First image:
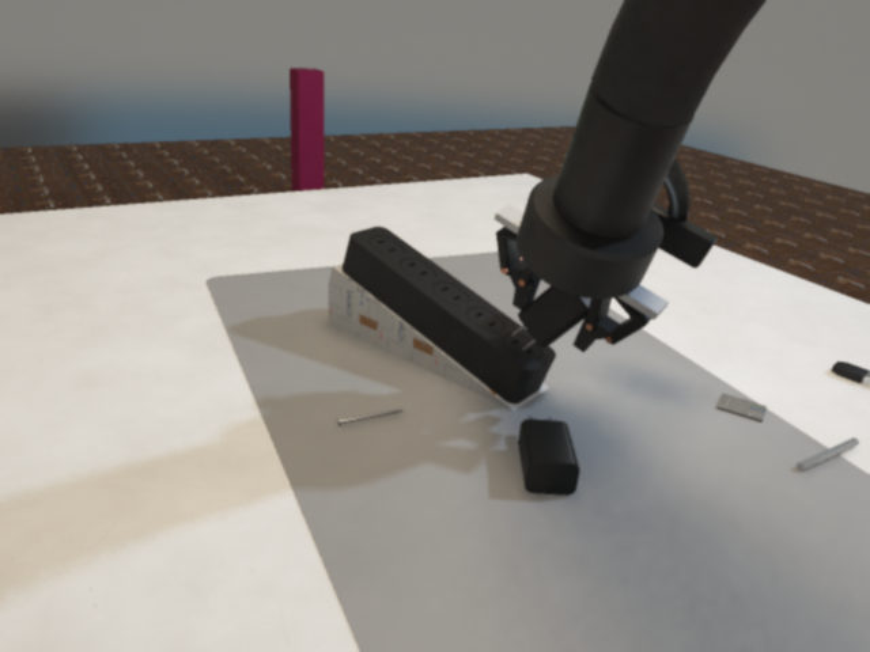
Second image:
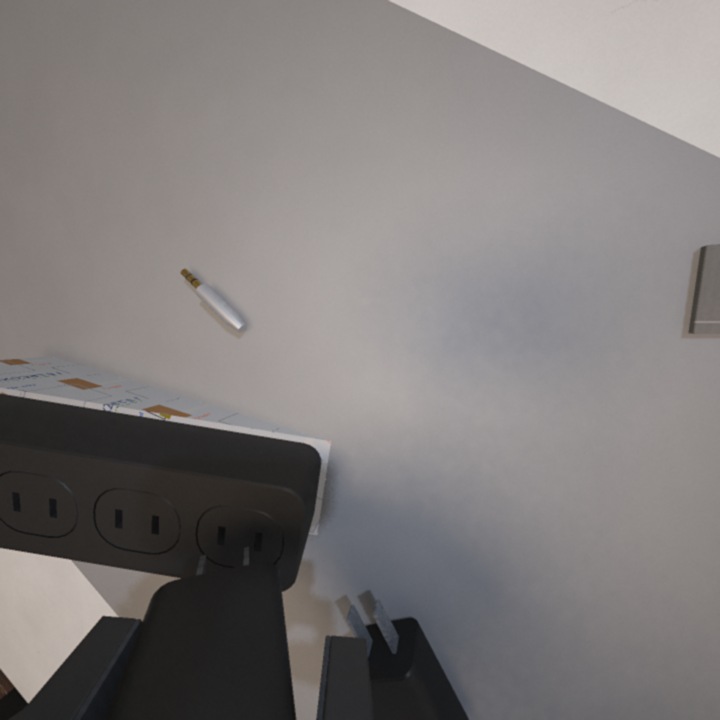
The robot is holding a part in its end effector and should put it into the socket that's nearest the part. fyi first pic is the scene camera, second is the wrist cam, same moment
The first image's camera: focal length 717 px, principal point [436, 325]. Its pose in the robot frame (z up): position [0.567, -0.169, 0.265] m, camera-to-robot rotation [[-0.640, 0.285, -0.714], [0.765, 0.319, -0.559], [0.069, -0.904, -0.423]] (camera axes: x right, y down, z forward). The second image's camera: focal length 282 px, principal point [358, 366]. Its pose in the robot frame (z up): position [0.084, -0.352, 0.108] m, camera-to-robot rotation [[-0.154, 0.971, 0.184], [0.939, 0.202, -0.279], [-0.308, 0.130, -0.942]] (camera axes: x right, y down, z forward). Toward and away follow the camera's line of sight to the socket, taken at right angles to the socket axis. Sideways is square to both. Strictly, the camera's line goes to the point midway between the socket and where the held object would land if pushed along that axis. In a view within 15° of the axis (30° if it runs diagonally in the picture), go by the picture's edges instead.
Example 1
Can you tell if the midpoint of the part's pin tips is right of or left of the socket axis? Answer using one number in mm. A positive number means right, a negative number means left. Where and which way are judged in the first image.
-3.6

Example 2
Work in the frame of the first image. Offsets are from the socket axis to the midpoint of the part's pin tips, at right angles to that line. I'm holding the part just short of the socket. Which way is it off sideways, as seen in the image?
Left.

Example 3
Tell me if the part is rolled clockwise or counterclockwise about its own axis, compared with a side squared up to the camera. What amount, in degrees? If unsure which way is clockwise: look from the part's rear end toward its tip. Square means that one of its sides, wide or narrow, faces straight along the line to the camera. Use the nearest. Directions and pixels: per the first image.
Hard to tell from this view: somewhere between 20° clockwise and 10° counterclockwise. I'd look again from closer, or from another side.

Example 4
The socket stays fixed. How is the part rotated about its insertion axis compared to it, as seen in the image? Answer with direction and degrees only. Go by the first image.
counterclockwise 4 degrees

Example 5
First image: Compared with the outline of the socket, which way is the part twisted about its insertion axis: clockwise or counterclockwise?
It's twisted counterclockwise.

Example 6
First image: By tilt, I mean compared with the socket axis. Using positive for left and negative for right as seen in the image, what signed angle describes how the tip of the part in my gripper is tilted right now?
23°

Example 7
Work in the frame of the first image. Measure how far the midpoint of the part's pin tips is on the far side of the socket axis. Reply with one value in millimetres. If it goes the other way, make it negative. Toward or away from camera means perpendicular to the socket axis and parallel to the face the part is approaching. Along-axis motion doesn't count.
-2.7

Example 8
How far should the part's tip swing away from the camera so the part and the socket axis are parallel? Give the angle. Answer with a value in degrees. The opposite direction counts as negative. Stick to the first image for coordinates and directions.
-2

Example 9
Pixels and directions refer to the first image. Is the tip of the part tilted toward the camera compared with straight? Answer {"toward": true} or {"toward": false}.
{"toward": false}

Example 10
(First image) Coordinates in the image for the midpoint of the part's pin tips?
[519, 341]

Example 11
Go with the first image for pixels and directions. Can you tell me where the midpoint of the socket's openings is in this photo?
[522, 346]

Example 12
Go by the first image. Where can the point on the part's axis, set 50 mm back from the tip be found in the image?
[568, 301]

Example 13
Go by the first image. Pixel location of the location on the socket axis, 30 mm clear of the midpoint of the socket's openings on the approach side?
[537, 313]

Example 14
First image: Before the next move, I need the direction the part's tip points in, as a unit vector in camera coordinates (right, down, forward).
[-0.59, 0.55, 0.59]

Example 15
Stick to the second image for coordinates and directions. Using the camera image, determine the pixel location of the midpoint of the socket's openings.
[239, 539]

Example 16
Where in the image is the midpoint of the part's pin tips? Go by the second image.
[225, 559]

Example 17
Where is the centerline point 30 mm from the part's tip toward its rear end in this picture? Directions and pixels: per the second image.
[213, 659]

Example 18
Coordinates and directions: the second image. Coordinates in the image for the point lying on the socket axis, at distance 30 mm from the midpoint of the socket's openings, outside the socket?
[182, 639]

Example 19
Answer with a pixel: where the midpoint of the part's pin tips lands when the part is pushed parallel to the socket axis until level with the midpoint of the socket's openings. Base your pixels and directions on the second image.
[232, 547]

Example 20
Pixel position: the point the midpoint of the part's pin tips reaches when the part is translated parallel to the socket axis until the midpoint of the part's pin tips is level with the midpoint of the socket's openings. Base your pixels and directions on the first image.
[516, 346]
